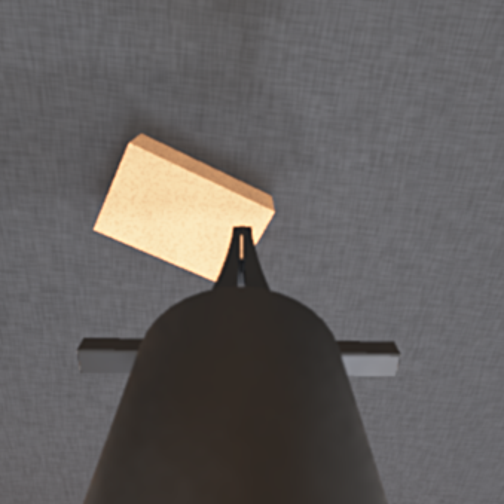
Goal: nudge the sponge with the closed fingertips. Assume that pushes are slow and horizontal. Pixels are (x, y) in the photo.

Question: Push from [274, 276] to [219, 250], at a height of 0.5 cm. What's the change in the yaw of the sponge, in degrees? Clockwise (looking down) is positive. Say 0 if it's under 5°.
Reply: 7
